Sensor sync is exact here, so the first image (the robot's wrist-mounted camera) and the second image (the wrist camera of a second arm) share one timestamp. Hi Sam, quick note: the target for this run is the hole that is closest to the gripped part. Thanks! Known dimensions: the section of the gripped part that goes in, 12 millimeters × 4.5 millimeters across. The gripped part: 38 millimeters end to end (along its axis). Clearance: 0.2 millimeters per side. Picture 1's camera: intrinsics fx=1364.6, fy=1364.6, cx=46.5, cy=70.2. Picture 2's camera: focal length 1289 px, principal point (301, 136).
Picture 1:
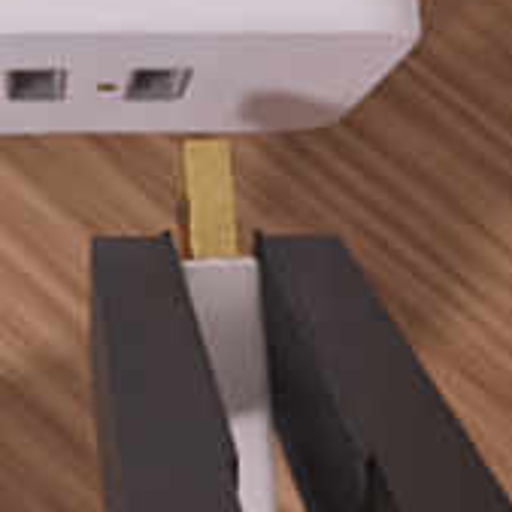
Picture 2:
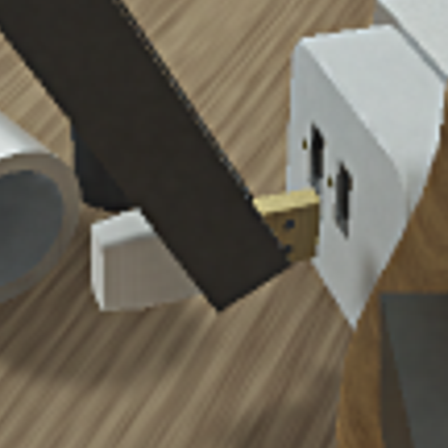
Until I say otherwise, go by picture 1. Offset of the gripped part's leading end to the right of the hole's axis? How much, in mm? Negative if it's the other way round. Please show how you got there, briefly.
Tip at (199, 151), hole at (156, 84)
Gap along the axis ≈ 6.9 mm
Pushed straight in, it lands at (197, 85)
Its miss has a component of 40.4 px to the right
Scale that way ≈ 9.77 px/mm
Offset = 40.4 / 9.77 = 4.1 mm
=> 4.1
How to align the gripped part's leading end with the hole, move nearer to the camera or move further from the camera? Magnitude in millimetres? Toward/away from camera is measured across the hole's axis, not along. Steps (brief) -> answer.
Picture 1: tip at (199, 151), hole at (156, 84)
Picture 2: tip at (314, 222), hole at (343, 199)
Let g be the gap along the axis, d the offset away from picture 1's camera, and s the offset to the right in picture 1
s ≈ 4.1 mm
In picture 1 it looks 6.9 mm out along the axis: 0.97 g + 0.24 d = 6.9
In picture 2 it looks 3.0 mm across the axis (down is positive): 0.84 d + 0.54 s = 3.0
Solving: g = 6.9 mm, d = 0.9 mm
=> nearer, 0.9 mm
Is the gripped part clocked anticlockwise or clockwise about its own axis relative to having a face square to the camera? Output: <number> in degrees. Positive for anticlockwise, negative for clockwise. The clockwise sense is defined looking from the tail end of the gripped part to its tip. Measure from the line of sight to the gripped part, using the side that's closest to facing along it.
-8
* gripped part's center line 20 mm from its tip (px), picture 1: (215, 351)
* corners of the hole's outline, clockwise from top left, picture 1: (138, 69), (187, 69), (174, 98), (129, 99)
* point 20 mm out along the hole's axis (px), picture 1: (162, 281)
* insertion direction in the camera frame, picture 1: [-0.01, -0.97, 0.25]
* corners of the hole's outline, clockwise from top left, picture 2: (339, 162), (350, 178), (346, 235), (335, 219)
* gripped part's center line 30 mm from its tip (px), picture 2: (144, 258)
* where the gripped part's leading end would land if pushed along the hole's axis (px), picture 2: (352, 215)
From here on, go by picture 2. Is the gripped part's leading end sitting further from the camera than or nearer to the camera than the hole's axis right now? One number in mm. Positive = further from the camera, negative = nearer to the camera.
-3.0
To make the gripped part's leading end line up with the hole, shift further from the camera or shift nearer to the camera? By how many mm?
further, 3.0 mm
